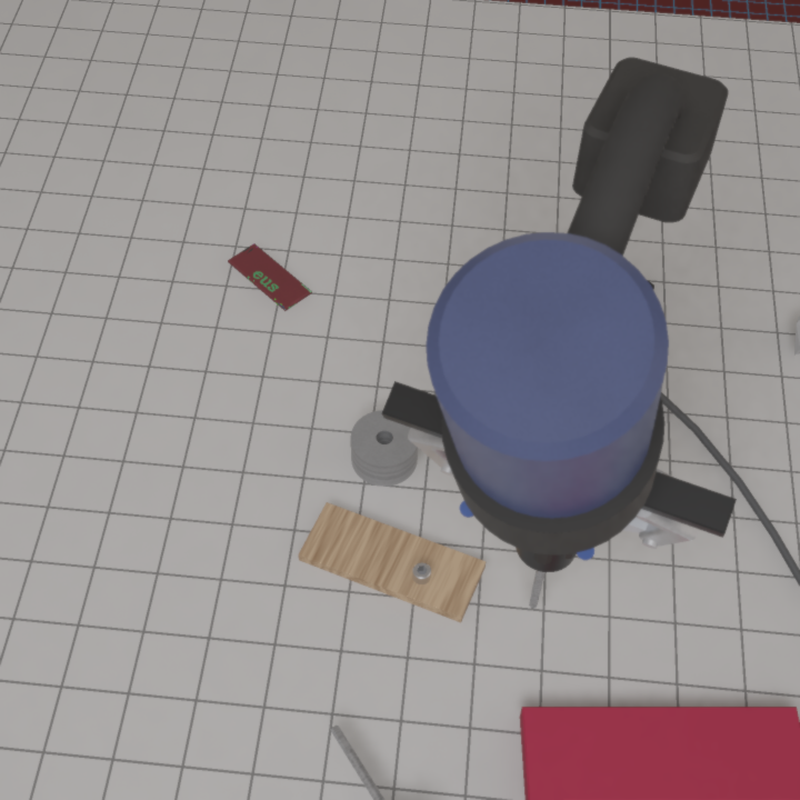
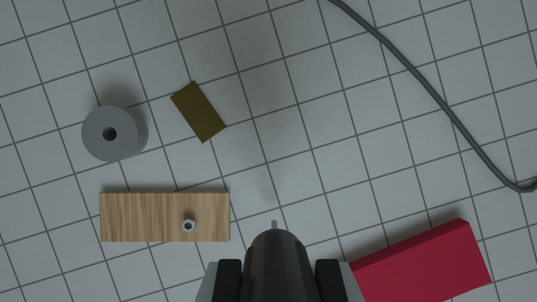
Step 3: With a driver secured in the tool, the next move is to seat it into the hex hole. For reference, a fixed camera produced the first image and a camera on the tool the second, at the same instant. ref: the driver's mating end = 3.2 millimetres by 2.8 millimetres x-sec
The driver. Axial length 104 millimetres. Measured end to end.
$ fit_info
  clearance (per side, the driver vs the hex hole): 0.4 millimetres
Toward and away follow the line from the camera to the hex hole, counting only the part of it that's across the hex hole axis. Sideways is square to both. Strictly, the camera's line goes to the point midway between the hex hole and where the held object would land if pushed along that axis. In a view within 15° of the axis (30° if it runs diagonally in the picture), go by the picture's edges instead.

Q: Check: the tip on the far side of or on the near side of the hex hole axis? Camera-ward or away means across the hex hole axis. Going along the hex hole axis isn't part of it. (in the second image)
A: Near side
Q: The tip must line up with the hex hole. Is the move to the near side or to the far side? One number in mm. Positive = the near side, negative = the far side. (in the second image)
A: -16.9
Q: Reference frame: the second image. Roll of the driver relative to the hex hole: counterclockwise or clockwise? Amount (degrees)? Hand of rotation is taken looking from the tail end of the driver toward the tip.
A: Hard to tell from this view: somewhere between 17° clockwise and 16° counterclockwise. I'd look again from closer, or from another side.
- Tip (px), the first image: (533, 605)
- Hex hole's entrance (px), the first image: (422, 570)
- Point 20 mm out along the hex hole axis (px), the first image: (423, 542)
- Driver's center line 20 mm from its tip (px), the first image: (538, 578)
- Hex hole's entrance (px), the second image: (188, 226)
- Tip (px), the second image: (274, 222)
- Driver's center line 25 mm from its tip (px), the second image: (275, 239)
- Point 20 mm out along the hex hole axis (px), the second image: (177, 239)
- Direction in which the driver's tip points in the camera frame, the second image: [0.00, -0.08, 1.00]
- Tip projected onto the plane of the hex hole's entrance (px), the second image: (274, 221)
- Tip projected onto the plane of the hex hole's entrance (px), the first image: (532, 606)
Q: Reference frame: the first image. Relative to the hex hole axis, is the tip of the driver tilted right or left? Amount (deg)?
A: 0°
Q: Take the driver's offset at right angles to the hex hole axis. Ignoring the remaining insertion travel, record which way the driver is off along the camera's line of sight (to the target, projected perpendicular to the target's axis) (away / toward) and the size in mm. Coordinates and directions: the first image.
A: Toward, 8.4 mm
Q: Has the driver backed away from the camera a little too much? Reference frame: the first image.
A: No
